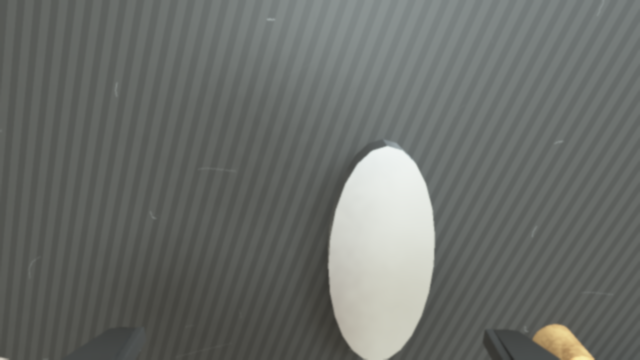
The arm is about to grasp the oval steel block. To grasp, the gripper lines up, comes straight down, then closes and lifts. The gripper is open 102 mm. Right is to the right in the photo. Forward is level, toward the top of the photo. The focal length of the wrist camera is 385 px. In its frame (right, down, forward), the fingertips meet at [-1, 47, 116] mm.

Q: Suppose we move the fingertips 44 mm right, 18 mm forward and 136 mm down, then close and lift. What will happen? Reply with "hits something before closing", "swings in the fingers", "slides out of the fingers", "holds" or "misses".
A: slides out of the fingers

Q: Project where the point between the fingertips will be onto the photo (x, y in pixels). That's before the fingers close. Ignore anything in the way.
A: [387, 153]

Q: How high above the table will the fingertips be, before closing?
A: 8 mm

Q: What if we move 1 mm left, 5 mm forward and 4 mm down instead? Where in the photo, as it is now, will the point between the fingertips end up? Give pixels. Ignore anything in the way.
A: [312, 310]

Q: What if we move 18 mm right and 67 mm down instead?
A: [353, 231]

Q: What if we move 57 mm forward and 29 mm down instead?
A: [314, 127]

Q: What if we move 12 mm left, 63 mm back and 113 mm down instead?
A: [297, 286]

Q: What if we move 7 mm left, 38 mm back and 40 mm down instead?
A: [300, 338]

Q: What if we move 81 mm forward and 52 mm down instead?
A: [315, 47]

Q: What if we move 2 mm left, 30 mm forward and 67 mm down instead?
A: [310, 171]
